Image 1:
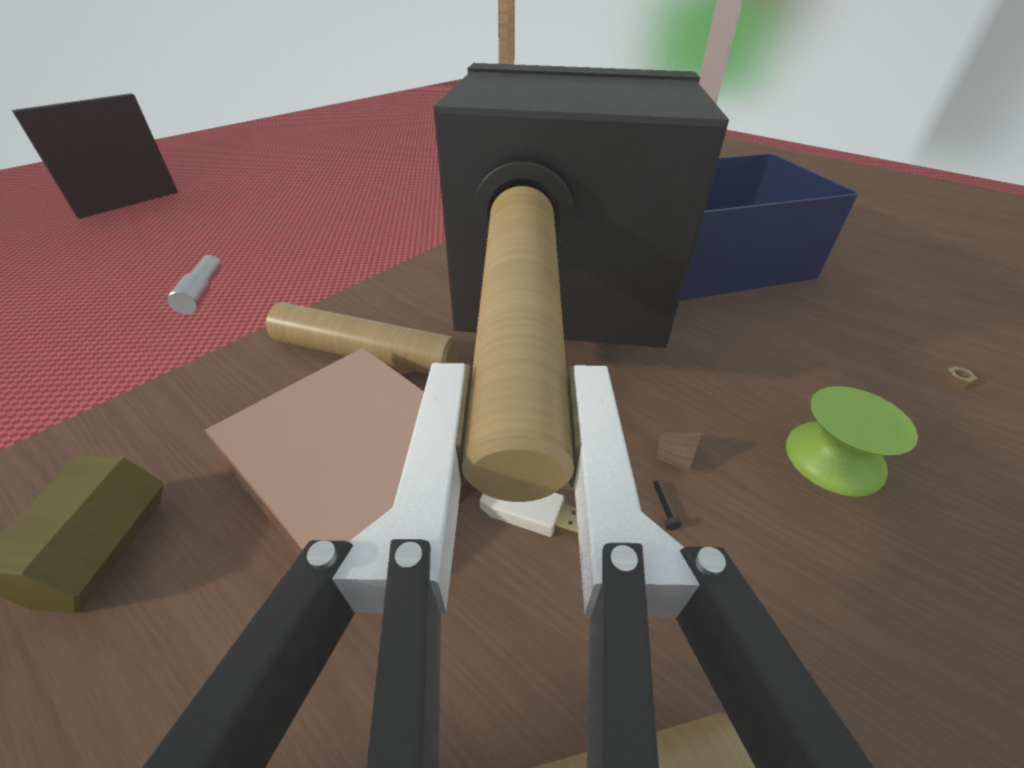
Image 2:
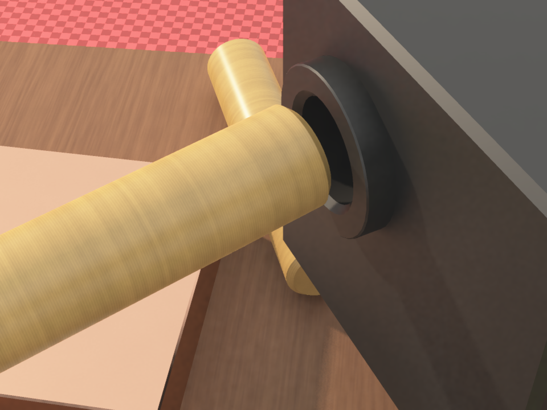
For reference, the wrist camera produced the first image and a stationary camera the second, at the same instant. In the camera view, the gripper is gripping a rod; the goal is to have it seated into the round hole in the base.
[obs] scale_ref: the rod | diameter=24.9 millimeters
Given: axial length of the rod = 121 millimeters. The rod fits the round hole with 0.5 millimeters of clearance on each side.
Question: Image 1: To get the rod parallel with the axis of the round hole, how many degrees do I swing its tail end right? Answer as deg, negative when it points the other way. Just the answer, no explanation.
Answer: -7
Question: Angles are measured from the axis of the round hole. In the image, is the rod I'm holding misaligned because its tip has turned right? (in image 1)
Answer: No
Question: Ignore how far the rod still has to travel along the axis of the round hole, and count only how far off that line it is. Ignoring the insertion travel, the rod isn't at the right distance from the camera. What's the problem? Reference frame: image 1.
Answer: It's too close to the camera.
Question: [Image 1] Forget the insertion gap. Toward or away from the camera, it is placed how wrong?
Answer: Too much toward the camera
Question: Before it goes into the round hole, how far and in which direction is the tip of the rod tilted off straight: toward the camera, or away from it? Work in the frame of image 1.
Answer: 3° toward the camera
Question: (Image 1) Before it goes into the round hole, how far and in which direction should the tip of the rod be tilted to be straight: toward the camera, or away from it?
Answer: 3° away from the camera
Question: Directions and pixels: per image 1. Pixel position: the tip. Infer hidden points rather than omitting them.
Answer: x=522, y=215
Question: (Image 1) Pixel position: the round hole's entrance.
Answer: x=523, y=215
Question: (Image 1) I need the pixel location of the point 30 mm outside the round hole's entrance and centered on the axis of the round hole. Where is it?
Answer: x=514, y=249
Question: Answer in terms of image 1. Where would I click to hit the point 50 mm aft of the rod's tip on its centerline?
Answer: x=520, y=288
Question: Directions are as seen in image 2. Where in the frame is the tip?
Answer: x=304, y=152
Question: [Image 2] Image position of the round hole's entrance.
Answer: x=321, y=153
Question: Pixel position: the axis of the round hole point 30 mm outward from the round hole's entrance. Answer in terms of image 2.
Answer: x=199, y=194
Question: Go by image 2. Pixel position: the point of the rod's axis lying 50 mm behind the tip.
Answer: x=103, y=252
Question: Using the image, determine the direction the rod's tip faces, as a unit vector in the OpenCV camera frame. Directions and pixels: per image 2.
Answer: [0.84, -0.43, 0.32]
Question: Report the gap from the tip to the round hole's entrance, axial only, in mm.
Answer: 4.2 mm
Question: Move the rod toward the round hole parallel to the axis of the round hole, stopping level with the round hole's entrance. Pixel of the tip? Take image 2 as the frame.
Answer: x=321, y=146
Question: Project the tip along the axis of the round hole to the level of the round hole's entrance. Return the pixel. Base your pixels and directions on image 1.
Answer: x=523, y=210
